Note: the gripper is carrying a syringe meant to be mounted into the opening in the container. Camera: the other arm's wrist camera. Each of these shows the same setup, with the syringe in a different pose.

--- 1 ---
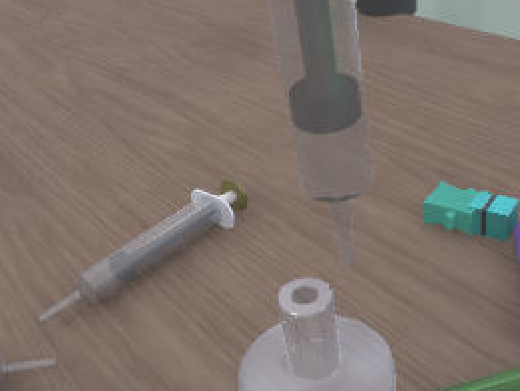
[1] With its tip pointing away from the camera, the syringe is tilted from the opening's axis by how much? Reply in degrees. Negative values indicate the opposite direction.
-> 3.7
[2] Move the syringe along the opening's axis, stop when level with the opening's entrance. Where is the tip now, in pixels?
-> (348, 278)

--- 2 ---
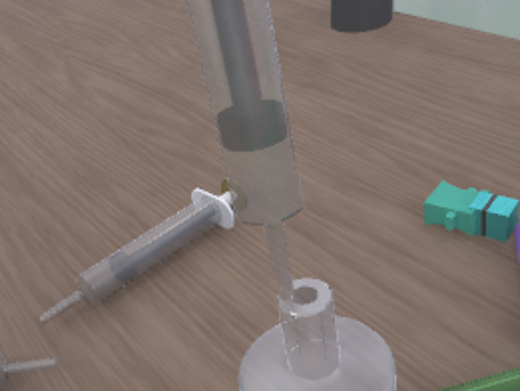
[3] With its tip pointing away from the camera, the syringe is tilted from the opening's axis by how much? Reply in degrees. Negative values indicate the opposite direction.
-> -6.6
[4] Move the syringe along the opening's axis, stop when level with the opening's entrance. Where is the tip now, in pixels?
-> (288, 301)

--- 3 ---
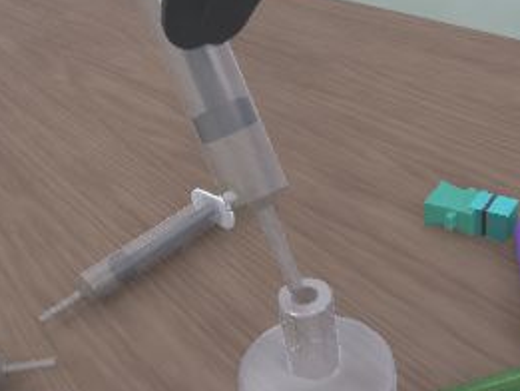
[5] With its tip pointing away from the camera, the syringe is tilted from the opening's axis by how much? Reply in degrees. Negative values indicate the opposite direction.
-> -30.0
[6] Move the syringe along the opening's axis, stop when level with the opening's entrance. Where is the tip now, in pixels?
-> (298, 296)

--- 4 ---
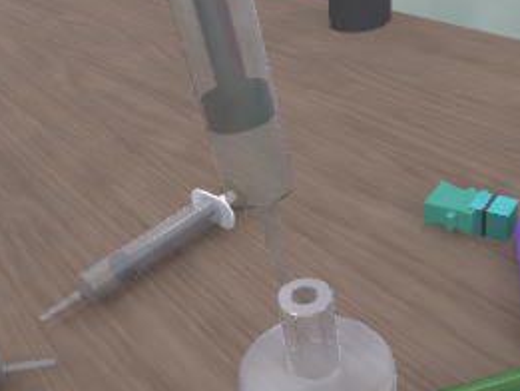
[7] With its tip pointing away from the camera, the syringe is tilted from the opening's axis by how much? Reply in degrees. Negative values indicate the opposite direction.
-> -4.1
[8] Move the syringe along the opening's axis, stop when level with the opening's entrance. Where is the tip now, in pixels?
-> (288, 301)

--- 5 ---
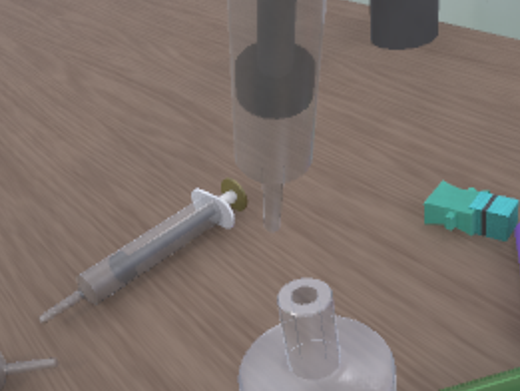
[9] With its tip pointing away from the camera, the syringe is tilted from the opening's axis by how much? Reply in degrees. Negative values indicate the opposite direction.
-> 19.2
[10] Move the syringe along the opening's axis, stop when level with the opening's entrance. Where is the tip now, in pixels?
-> (283, 292)

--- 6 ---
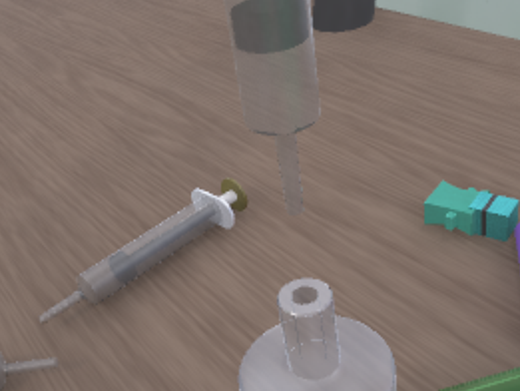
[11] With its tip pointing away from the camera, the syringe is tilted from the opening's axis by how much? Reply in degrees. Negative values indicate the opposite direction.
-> 1.8
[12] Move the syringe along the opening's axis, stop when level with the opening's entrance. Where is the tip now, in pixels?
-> (307, 290)

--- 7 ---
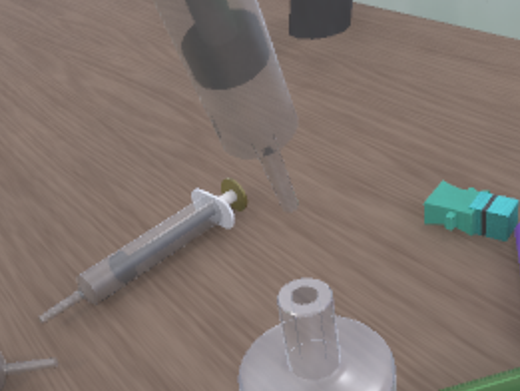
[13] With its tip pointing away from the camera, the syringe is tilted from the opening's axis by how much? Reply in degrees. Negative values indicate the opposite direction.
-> 15.5
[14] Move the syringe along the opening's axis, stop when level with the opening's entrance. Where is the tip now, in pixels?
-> (304, 296)

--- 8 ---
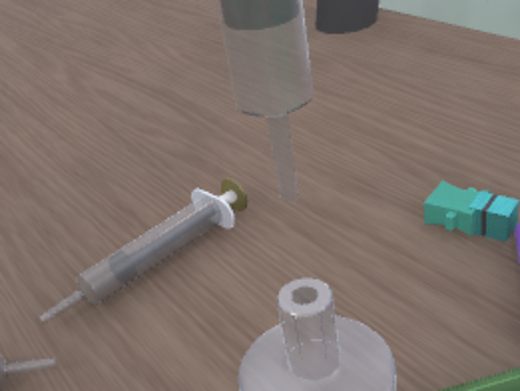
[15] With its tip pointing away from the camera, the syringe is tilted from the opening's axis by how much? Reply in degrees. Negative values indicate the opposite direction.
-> 0.0
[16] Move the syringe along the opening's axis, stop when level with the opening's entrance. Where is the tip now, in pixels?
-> (304, 295)
